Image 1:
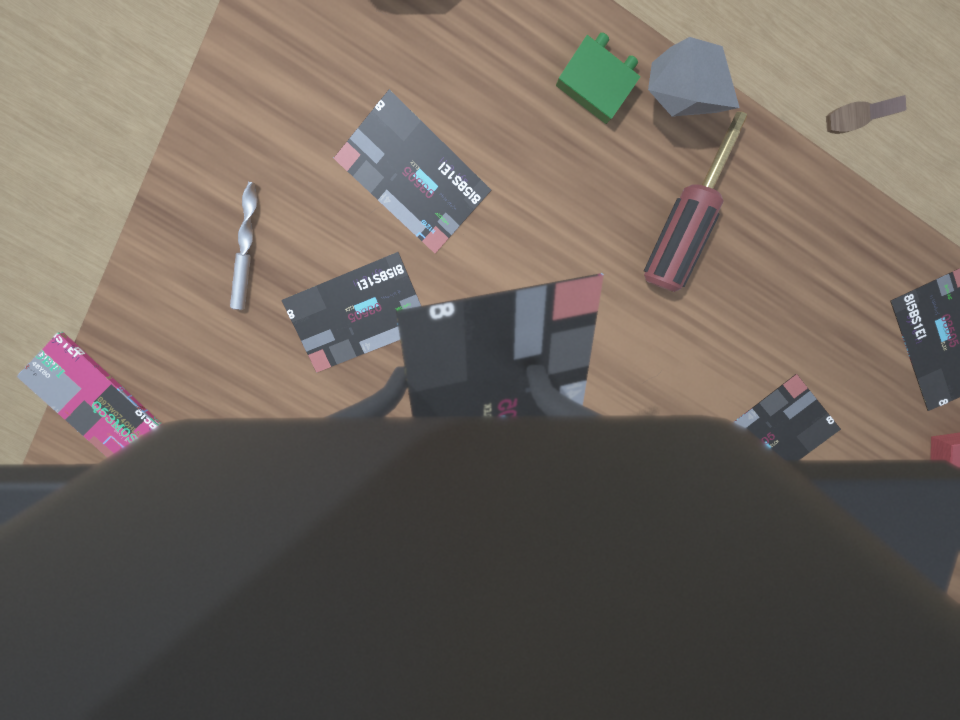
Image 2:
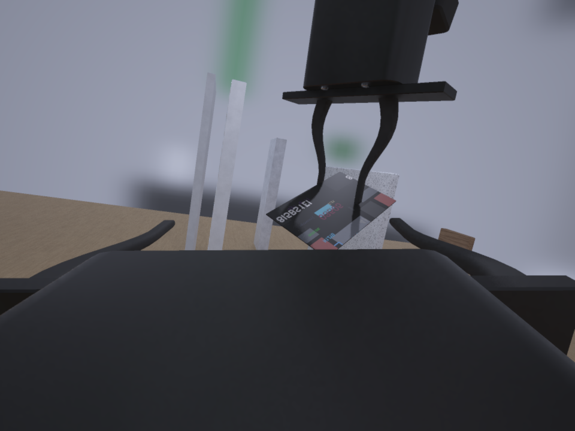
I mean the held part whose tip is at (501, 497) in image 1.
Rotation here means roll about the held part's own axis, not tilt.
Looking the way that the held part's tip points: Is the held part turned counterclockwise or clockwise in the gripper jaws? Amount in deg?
counterclockwise, 18 degrees
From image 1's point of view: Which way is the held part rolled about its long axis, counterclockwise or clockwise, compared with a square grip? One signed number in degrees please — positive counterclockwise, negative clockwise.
18
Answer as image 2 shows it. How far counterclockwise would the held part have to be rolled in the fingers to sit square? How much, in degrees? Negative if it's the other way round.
18
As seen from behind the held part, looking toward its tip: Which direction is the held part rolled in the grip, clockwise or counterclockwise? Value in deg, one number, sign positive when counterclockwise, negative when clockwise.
18
